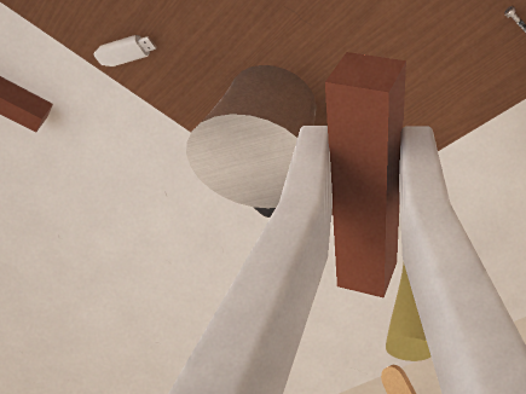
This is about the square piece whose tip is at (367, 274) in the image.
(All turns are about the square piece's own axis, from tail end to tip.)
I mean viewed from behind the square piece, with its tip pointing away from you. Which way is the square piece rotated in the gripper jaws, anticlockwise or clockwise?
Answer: Clockwise
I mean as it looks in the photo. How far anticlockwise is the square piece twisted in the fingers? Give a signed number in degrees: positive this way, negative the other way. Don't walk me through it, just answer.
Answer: -17
